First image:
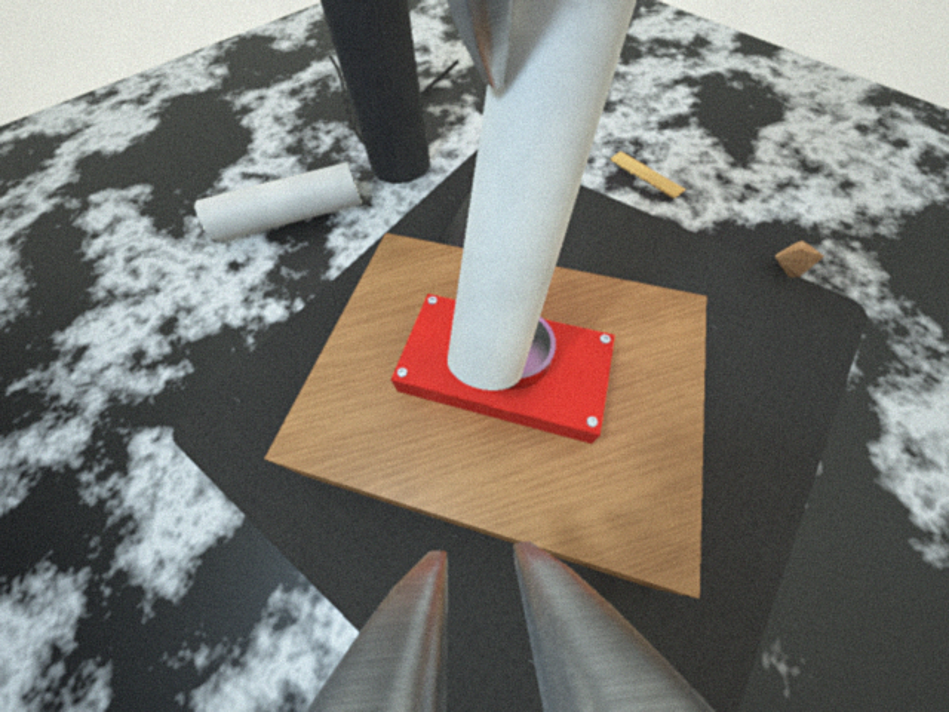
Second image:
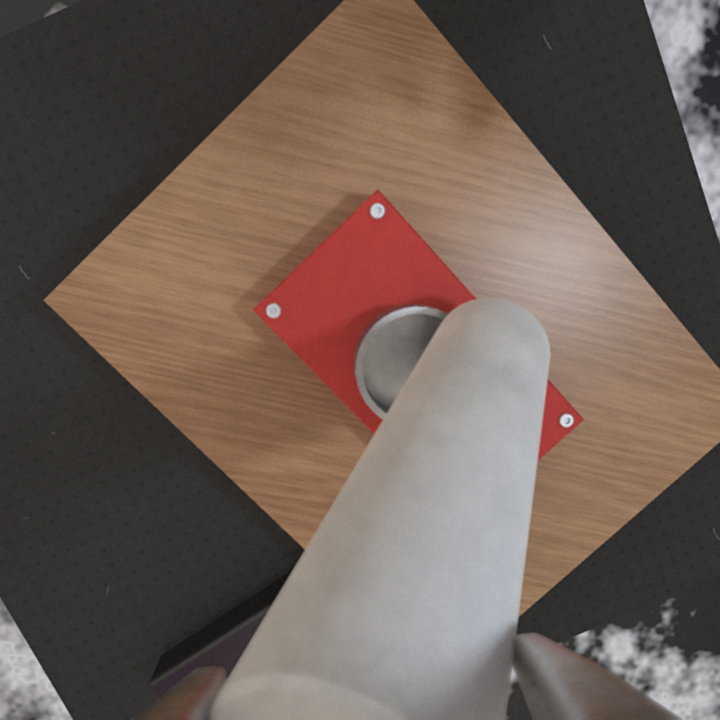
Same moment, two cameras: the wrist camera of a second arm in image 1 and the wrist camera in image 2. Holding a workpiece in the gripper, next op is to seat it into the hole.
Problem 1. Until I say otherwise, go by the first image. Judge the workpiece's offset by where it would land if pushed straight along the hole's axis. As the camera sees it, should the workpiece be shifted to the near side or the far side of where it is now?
the far side

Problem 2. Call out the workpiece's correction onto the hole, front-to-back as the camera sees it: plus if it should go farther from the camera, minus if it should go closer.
+18.6 mm

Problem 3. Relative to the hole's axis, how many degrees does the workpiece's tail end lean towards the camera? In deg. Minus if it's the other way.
-26.0

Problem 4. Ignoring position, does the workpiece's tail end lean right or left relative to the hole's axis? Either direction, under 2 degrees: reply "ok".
Right

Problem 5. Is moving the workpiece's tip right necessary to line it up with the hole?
Yes

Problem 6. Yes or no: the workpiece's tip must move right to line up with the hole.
Yes
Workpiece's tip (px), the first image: x=485, y=363
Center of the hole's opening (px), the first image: x=515, y=341
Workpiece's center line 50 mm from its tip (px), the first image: x=505, y=271
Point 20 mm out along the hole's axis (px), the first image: x=517, y=321
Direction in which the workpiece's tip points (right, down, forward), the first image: [-0.16, 0.79, 0.60]
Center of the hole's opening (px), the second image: x=417, y=368
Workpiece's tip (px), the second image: x=490, y=352
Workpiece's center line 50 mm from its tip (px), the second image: x=463, y=428
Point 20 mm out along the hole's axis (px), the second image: x=427, y=379
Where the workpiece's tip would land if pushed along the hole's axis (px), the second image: x=483, y=348
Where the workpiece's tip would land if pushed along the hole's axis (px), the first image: x=485, y=371

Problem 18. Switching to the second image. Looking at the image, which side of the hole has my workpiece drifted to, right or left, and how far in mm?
Right, 22.8 mm

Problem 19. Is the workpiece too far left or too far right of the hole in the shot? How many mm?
Right, 22.8 mm
